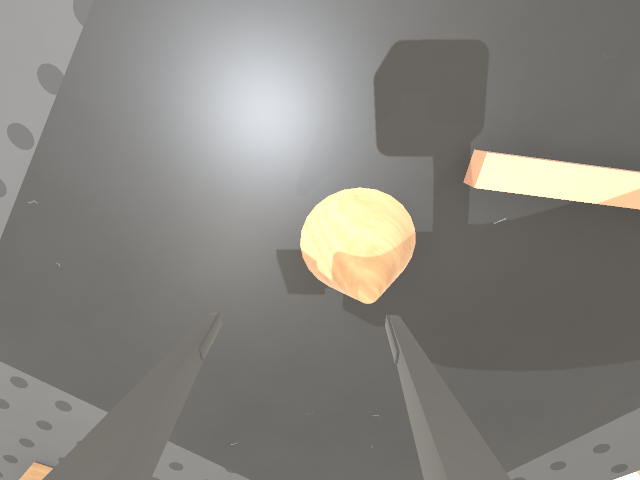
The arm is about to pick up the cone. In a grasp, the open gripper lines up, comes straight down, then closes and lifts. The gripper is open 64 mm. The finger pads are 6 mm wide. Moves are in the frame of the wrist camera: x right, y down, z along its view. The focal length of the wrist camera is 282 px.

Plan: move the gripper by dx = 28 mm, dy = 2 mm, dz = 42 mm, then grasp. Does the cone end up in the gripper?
No

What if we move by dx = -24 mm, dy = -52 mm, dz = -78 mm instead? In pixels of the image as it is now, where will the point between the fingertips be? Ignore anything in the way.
(51, 50)

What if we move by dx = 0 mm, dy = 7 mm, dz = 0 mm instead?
(302, 337)

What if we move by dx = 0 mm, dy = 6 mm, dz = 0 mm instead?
(302, 334)

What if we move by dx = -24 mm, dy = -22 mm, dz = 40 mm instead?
(261, 256)

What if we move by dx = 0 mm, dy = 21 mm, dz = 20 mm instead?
(305, 351)

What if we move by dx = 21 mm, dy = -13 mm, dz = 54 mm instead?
(344, 270)

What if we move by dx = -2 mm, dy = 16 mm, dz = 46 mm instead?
(303, 324)

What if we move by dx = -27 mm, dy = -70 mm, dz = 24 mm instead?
(247, 157)
